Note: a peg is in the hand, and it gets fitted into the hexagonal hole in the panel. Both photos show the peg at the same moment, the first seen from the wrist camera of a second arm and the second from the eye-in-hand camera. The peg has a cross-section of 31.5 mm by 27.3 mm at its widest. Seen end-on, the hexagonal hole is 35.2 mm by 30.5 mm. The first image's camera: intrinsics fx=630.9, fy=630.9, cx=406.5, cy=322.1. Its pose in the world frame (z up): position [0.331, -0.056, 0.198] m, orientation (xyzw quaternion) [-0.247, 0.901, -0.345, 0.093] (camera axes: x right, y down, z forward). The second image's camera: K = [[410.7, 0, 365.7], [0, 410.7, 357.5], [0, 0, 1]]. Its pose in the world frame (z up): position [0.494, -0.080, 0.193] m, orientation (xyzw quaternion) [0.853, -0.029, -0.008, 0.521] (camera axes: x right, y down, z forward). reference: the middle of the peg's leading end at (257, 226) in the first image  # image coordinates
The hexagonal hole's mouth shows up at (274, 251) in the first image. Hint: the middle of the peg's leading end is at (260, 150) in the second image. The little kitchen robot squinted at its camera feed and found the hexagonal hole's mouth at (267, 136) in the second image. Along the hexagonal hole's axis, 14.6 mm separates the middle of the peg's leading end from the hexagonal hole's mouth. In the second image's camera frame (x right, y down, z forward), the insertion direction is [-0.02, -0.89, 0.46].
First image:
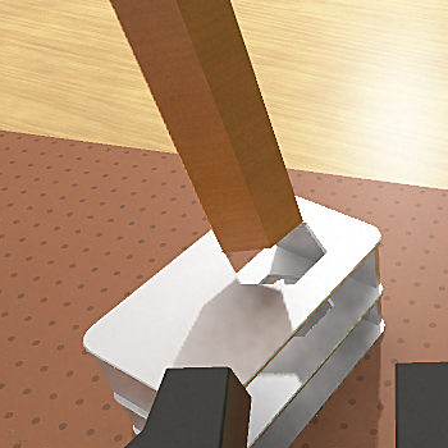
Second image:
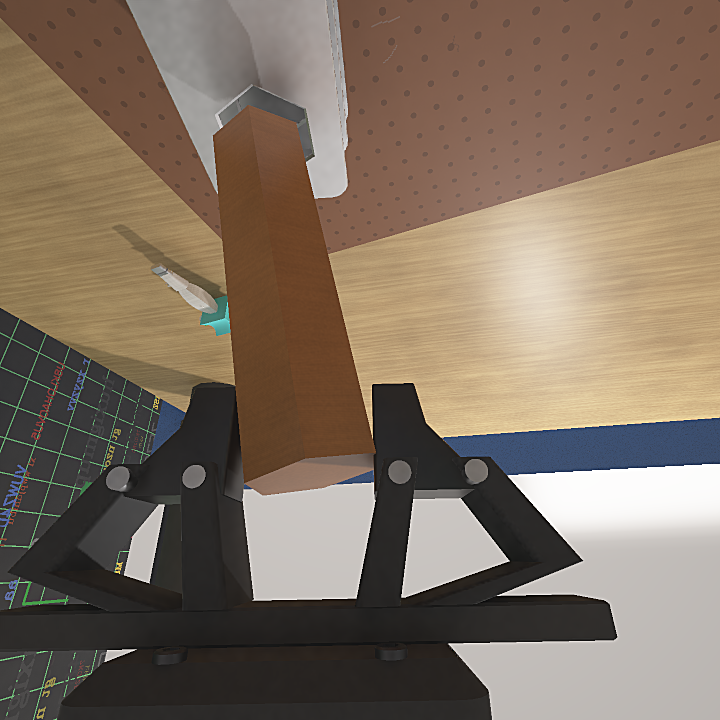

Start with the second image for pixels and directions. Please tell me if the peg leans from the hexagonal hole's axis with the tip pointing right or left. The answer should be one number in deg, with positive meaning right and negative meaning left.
-11
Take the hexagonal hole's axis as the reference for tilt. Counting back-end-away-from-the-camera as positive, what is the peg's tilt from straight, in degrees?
-4 degrees
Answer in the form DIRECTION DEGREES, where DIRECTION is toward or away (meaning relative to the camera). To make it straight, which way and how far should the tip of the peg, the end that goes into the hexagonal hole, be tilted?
toward 4
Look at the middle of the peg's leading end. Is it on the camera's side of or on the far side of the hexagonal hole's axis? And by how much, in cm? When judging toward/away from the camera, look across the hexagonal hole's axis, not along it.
0.45 cm to the camera's side
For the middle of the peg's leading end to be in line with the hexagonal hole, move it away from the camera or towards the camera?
away
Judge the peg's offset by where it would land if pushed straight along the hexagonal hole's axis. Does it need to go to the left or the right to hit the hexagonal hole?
right
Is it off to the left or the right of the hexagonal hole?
left
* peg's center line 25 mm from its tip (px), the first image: (230, 157)
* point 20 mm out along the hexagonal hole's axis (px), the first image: (265, 205)
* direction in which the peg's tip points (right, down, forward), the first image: [0.17, 0.74, 0.65]
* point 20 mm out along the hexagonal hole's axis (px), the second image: (261, 173)
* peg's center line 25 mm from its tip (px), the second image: (269, 201)
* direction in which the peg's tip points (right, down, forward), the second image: [-0.22, -0.87, 0.45]
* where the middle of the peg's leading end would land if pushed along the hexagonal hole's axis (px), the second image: (264, 124)
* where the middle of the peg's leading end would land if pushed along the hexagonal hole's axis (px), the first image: (264, 259)
